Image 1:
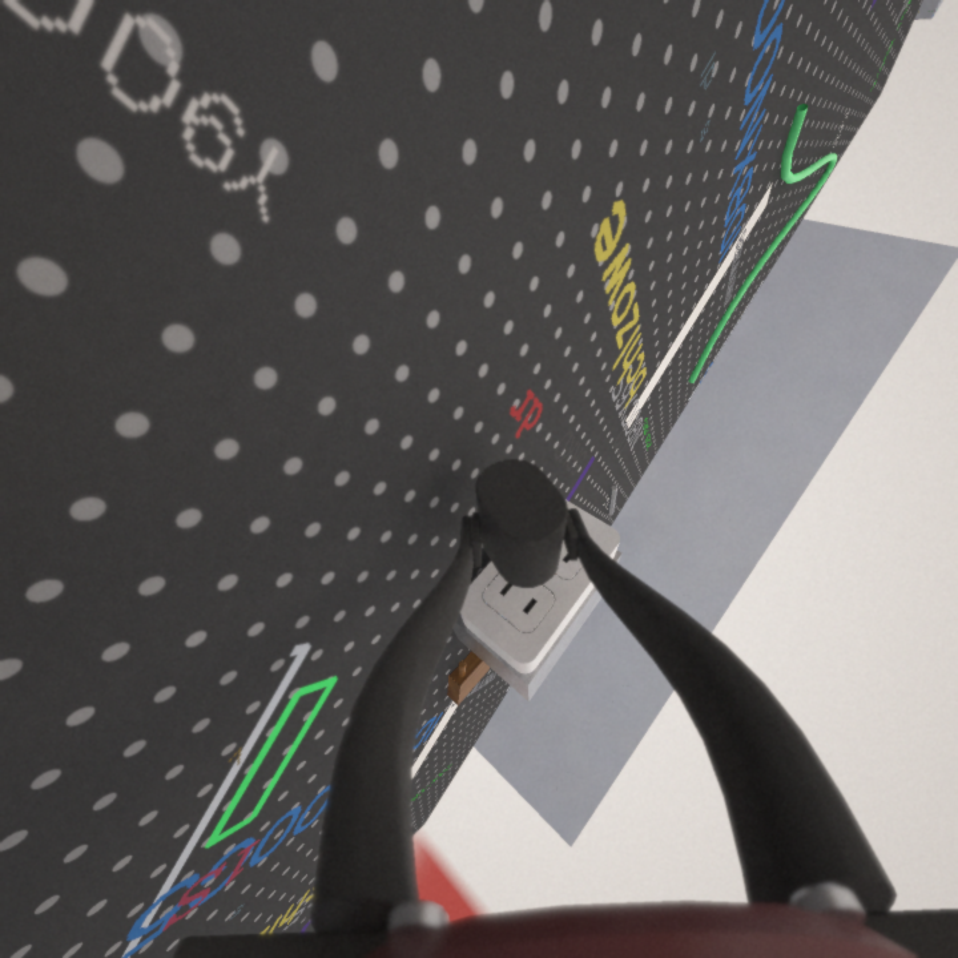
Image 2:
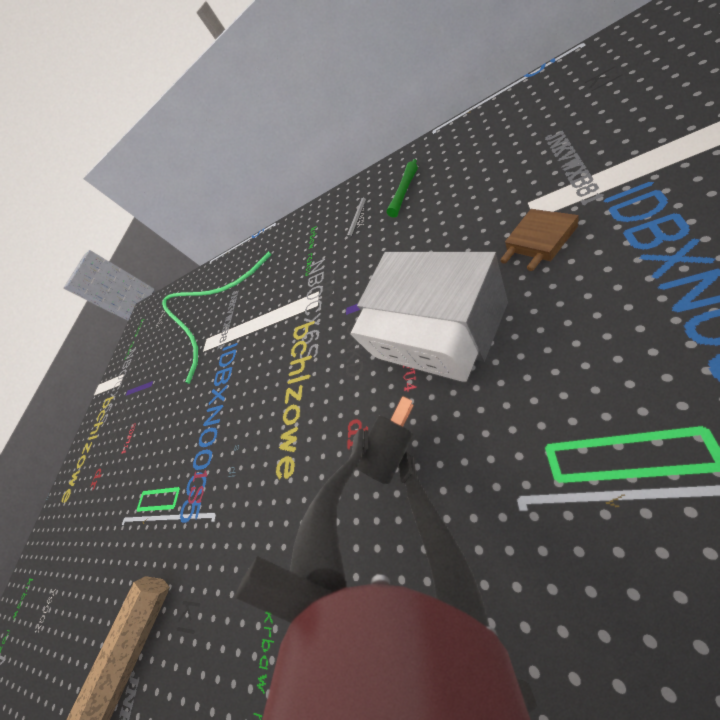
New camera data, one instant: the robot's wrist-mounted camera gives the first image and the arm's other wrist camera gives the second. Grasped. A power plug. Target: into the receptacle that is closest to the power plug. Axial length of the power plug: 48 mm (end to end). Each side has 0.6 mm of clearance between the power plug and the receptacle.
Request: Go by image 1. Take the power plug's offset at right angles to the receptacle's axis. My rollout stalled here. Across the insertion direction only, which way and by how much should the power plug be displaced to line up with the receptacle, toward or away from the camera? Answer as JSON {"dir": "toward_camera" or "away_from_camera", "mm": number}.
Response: {"dir": "toward_camera", "mm": 1.0}
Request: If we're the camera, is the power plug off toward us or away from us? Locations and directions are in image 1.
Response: away from us
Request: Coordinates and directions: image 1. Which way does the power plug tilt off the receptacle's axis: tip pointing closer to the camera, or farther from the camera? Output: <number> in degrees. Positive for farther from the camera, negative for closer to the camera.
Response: -2
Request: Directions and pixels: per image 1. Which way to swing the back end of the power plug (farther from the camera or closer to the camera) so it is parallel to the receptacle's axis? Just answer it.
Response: Closer
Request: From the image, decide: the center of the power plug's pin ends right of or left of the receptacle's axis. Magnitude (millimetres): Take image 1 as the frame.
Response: 1.2 mm right
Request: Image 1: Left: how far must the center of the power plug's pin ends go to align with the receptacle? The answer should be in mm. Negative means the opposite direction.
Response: 1.2
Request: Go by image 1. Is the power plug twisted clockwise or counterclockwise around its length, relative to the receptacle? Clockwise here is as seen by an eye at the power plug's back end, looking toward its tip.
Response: Clockwise
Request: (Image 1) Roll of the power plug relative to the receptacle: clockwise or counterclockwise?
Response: Clockwise
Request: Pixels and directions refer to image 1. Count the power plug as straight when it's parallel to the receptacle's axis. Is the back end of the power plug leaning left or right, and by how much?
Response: Right, 2°
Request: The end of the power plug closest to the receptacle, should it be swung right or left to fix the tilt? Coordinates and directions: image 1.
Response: It should be swung right.
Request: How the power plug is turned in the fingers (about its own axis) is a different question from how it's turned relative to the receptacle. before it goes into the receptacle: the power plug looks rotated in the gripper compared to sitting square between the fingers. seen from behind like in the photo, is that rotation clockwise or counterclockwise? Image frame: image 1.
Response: counterclockwise
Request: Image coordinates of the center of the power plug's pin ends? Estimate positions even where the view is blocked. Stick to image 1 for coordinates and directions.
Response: (519, 569)
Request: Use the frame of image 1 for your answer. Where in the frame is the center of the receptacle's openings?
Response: (518, 597)
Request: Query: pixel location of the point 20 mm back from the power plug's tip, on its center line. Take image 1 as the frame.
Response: (519, 543)
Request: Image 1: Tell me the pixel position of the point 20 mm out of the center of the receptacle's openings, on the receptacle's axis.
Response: (516, 579)
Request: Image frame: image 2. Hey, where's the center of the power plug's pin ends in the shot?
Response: (408, 400)
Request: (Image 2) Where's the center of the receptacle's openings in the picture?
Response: (428, 362)
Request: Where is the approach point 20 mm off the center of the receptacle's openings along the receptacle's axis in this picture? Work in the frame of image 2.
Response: (415, 390)
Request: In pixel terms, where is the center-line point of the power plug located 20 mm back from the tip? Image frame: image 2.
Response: (393, 430)
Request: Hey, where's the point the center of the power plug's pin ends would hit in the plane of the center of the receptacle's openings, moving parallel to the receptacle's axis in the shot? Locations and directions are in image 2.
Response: (425, 361)
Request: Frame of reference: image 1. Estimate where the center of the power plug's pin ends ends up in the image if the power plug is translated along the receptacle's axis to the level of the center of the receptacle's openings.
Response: (520, 594)
